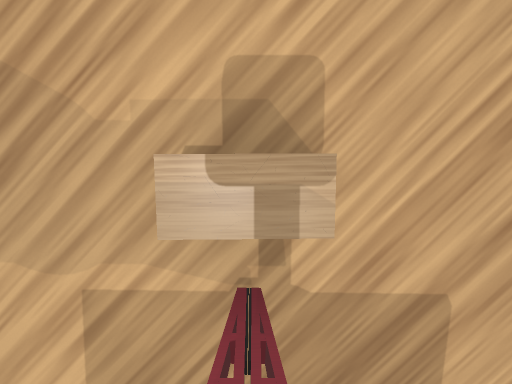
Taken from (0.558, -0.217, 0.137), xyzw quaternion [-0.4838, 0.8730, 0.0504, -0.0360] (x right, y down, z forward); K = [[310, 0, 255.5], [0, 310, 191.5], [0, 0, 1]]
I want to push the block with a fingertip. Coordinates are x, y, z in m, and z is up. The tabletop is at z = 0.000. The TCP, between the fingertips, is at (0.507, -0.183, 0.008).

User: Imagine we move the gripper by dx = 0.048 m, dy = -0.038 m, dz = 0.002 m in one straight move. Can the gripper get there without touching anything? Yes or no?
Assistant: No
